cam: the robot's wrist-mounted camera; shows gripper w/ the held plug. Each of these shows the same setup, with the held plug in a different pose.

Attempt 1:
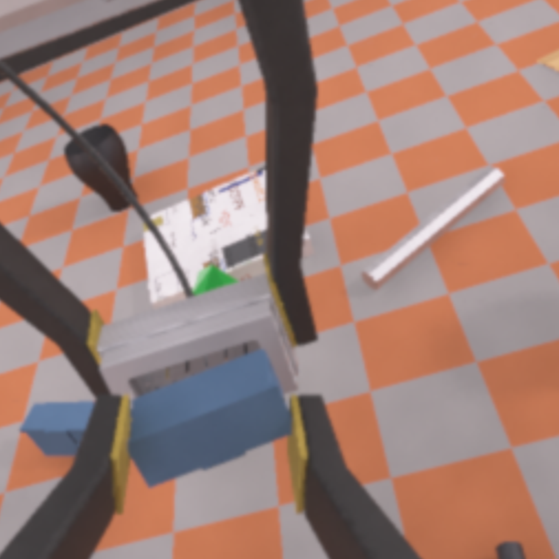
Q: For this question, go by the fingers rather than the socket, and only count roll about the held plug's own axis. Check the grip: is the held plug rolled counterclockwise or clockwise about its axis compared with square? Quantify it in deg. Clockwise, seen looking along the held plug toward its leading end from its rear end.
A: Counterclockwise, 23°
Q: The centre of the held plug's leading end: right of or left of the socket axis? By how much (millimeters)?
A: Right, 1.8 mm
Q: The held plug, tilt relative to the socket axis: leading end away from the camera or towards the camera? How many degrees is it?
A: Away, 2°
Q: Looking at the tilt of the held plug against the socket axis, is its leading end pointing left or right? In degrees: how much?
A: Left, 3°
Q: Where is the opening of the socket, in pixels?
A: (200, 379)
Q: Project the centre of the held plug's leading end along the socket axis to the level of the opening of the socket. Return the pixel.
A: (206, 371)
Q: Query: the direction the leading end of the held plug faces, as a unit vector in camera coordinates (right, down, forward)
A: [-0.09, -0.44, 0.89]
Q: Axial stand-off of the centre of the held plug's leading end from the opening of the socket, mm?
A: 11.3 mm

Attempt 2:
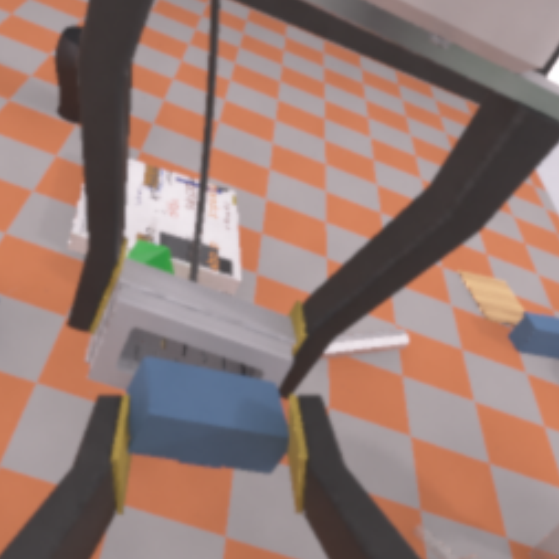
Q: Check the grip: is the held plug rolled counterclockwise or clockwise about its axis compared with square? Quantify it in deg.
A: Clockwise, 25°
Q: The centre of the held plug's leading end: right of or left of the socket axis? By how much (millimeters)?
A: Right, 3.2 mm
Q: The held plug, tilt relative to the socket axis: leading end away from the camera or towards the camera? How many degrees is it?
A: Towards, 13°
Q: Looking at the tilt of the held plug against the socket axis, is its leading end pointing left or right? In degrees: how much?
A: Left, 7°
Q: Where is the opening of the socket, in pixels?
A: (190, 370)
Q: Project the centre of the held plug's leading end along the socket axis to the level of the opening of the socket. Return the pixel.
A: (202, 371)
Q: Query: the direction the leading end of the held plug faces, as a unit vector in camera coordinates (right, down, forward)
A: [-0.17, -0.66, 0.73]
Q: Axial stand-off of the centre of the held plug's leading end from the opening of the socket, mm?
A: 7.6 mm

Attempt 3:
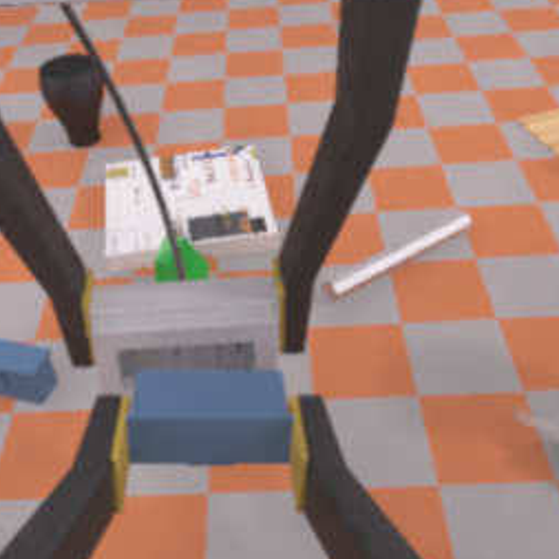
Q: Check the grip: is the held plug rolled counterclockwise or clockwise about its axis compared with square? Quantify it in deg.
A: 0°
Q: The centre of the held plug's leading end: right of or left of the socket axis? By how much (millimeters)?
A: Right, 5.9 mm
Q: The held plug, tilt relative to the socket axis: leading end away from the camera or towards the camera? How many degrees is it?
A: 0°
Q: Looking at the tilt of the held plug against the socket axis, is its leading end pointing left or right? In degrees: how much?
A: Right, 2°
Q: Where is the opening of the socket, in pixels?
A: (187, 366)
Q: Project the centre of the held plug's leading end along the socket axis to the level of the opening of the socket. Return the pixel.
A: (208, 364)
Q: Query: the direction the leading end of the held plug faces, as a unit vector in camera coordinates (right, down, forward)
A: [-0.03, -0.53, 0.85]
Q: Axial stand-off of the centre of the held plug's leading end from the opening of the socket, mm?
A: 11.9 mm

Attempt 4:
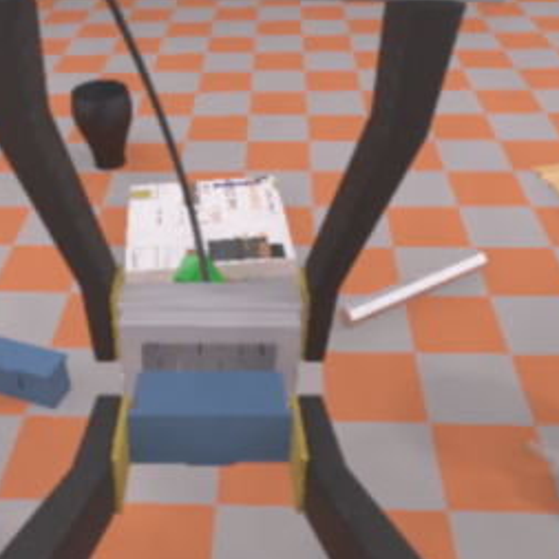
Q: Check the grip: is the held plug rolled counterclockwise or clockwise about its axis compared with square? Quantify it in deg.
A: 0°
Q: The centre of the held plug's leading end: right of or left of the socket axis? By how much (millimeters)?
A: 0.0 mm
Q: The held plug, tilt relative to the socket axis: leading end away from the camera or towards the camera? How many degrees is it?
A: 0°
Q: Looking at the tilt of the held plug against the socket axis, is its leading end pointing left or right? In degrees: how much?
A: 0°
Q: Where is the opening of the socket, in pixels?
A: (210, 365)
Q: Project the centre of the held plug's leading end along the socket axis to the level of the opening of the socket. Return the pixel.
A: (210, 365)
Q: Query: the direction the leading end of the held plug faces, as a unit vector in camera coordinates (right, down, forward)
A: [-0.02, -0.47, 0.88]
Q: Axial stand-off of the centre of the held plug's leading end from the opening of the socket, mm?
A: 14.0 mm

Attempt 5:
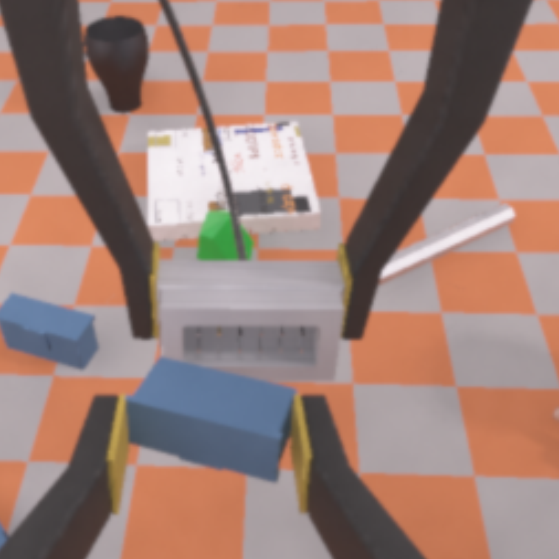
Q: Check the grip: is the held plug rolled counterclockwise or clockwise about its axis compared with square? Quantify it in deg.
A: 0°
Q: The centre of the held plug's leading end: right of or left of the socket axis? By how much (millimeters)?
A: Left, 7.5 mm
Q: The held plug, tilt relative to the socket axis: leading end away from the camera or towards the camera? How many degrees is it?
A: Away, 2°
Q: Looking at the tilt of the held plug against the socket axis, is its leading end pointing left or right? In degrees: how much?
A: Right, 20°
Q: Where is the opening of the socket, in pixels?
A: (250, 346)
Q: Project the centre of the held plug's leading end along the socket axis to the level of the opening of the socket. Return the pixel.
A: (224, 353)
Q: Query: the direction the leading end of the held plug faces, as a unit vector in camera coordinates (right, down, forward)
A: [0.32, -0.52, 0.79]
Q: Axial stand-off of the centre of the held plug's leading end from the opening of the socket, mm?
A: 16.8 mm

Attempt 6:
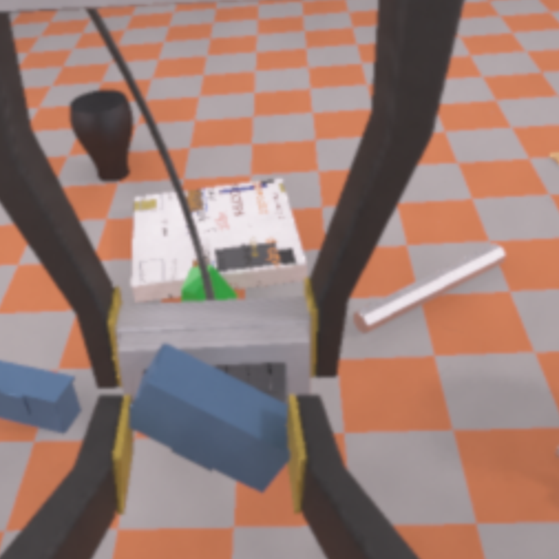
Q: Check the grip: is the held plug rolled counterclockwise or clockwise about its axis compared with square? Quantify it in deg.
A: Clockwise, 28°
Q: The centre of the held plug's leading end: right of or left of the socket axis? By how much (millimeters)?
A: 0.0 mm
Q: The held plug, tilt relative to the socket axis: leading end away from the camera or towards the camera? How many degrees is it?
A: Towards, 1°
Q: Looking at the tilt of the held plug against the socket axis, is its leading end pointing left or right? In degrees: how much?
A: Right, 7°
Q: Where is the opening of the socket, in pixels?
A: (216, 387)
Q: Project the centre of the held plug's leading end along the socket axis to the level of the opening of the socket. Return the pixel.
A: (216, 387)
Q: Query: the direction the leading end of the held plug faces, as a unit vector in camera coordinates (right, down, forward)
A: [0.10, -0.48, 0.87]
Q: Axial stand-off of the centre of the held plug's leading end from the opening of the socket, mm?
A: 2.5 mm

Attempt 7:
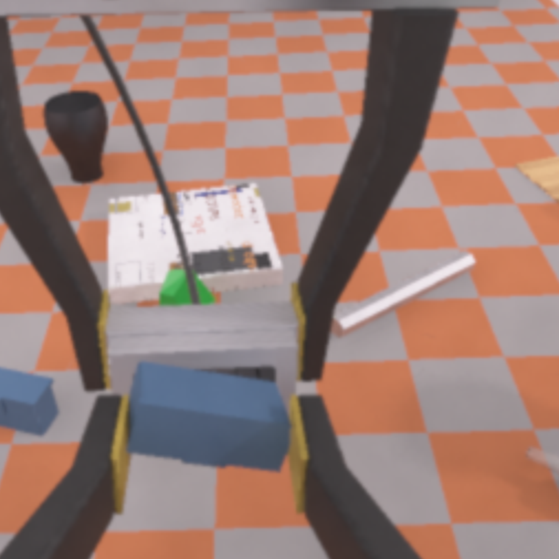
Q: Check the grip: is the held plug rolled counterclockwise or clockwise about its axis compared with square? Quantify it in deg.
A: Clockwise, 16°
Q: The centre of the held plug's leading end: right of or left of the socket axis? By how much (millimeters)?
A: Left, 0.6 mm
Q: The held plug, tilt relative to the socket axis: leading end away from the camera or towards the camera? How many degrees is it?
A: 0°
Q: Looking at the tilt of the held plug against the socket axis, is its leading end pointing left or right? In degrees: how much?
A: Left, 5°
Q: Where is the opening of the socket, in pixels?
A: (205, 391)
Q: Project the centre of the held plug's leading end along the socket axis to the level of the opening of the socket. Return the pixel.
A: (202, 385)
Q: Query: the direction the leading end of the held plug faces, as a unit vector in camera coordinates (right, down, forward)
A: [-0.16, -0.46, 0.87]
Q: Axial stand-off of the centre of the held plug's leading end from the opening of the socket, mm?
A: 4.2 mm

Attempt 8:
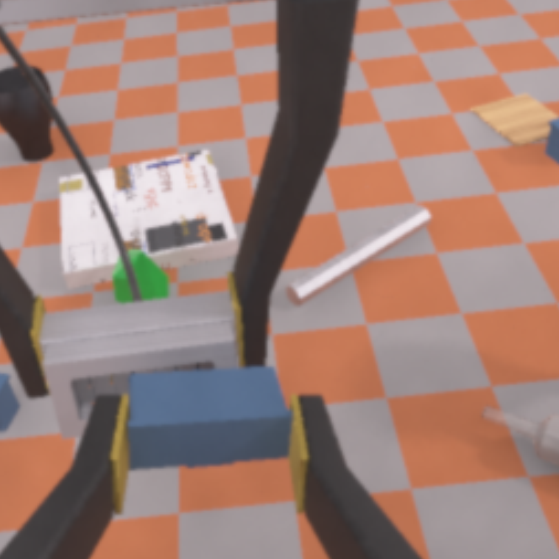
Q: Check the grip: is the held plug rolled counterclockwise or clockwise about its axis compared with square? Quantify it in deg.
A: Clockwise, 2°
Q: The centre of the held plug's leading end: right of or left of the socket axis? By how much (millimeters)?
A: Right, 15.2 mm
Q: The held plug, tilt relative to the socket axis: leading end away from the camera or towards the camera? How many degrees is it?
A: Towards, 3°
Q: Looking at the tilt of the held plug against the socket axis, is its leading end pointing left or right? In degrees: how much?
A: Left, 2°
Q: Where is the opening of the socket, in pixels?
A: (145, 391)
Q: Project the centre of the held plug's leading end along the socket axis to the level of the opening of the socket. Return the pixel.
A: (200, 378)
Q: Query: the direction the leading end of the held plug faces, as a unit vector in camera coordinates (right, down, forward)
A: [-0.15, -0.57, 0.81]
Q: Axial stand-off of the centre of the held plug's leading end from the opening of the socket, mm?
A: 5.0 mm
